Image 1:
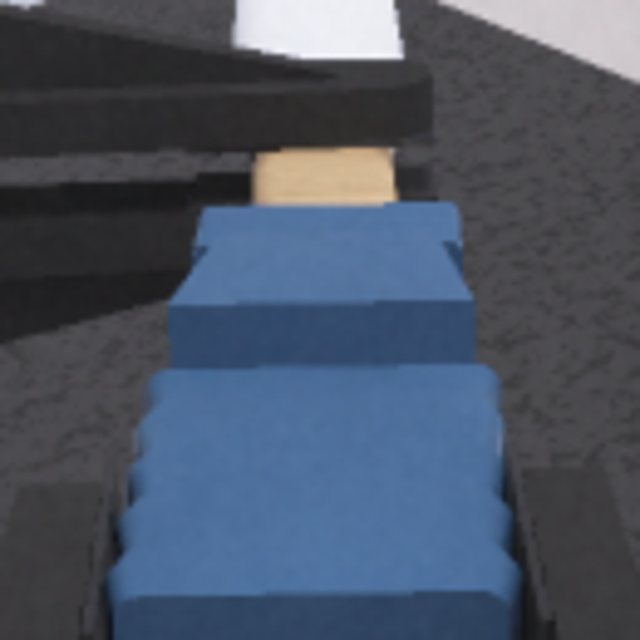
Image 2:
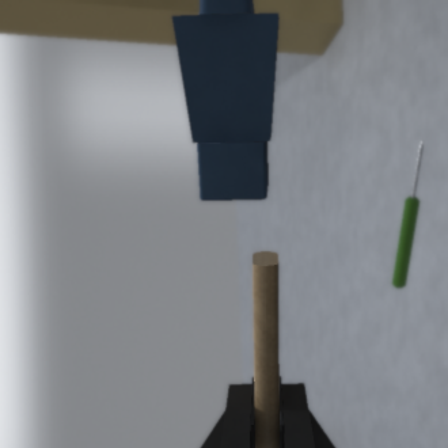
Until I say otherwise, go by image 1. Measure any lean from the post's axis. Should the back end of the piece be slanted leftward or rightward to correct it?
It should be slanted rightward.

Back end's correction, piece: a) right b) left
a

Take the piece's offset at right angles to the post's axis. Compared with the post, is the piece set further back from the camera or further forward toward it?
Further forward
